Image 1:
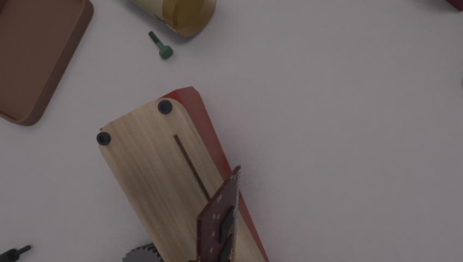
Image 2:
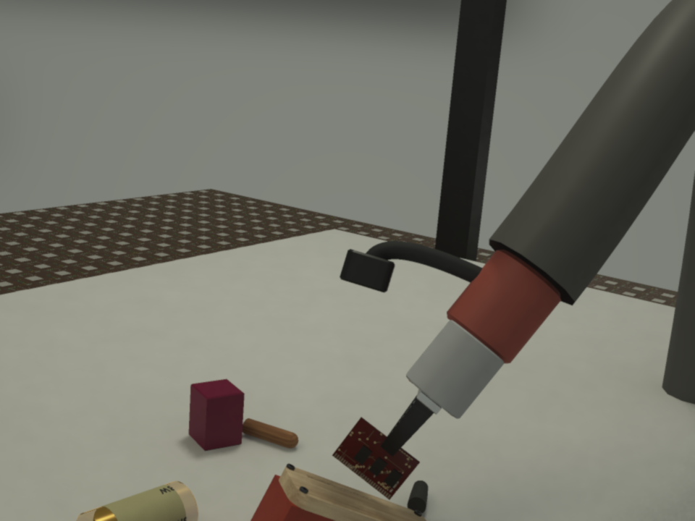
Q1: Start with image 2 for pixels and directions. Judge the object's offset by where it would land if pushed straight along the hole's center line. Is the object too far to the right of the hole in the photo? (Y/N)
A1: Y
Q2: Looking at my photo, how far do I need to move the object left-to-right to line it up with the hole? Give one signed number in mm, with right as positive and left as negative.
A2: -10.6 mm
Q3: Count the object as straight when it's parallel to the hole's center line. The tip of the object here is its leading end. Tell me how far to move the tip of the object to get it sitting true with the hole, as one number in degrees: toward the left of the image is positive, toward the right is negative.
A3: -8°
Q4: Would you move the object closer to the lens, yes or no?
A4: Yes
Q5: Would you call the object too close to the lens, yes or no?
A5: No
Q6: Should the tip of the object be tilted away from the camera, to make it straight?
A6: No
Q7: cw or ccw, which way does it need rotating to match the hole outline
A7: ccw
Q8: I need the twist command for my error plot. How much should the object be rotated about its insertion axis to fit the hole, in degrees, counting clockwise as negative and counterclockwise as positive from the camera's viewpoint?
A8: 31°
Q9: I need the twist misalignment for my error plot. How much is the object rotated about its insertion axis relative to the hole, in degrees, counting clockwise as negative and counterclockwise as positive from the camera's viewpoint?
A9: -31°
